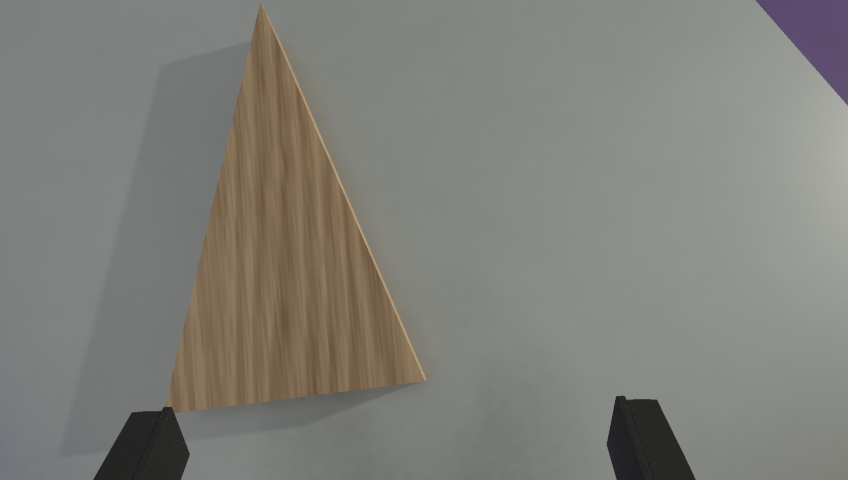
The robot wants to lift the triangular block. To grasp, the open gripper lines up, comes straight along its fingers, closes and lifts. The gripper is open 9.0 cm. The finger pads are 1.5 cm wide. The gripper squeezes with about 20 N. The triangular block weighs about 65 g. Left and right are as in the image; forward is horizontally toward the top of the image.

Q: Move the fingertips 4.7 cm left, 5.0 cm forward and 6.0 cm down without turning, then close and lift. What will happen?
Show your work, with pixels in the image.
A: Open fingertips: [122, 247] and [402, 239]
Their height above the table: 1.5 cm
Way in: clear.
The fingers overlap it by 1.7 cm from their tips.
Width at the pads: 5.8 cm
Once gripped, the pads press on it about 25° from head-on.
Weight: about 65 g
Center of mass: [289, 260]
The pads can hold that.
Answer: It's held firmly, and lifts cleanly.
